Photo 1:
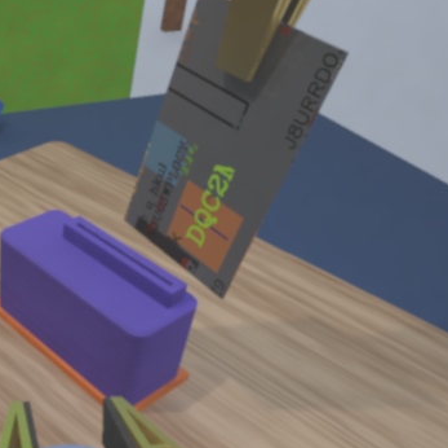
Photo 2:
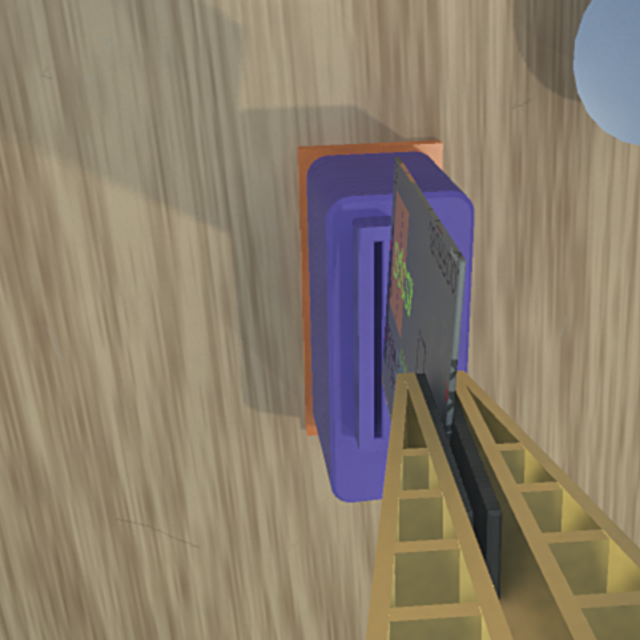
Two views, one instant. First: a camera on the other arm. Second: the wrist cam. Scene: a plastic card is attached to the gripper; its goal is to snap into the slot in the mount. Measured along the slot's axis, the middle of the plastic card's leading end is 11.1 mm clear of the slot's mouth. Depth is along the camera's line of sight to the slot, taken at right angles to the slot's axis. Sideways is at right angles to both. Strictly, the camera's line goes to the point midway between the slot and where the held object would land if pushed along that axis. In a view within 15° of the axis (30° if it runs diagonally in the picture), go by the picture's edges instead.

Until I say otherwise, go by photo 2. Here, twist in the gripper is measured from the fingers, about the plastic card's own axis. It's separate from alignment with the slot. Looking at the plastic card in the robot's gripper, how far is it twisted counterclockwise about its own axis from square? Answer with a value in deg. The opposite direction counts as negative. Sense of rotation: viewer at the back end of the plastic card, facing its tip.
-4.1
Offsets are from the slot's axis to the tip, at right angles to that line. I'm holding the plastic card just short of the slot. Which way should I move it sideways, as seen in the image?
Left.
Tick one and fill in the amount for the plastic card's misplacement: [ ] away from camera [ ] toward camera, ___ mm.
Toward camera, 22 mm
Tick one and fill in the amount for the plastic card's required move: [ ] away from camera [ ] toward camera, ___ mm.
Away from camera, 22 mm
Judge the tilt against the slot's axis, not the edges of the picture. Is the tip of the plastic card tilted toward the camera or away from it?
away
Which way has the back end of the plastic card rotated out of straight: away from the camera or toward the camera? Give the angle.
Toward the camera, 7.4°
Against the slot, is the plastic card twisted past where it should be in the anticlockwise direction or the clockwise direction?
clockwise
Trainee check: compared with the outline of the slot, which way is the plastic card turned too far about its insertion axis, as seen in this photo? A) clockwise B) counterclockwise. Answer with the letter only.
A
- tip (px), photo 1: [170, 257]
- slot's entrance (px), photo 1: [122, 251]
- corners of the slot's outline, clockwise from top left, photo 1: [76, 223], [79, 222], [173, 283], [170, 284]
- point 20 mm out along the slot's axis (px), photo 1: [129, 209]
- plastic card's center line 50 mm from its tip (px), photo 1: [221, 133]
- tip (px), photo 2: [390, 272]
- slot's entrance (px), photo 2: [378, 344]
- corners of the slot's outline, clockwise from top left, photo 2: [374, 243], [382, 242], [381, 437], [374, 438]
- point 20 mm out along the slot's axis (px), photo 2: [394, 382]
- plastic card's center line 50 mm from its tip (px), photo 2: [416, 350]
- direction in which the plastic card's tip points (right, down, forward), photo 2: [-0.08, -0.28, 0.96]
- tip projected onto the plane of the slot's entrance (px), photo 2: [380, 255]
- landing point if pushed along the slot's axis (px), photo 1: [164, 280]
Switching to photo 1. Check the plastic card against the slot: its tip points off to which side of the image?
Left
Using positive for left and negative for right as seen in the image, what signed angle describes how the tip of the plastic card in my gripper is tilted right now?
7.9°
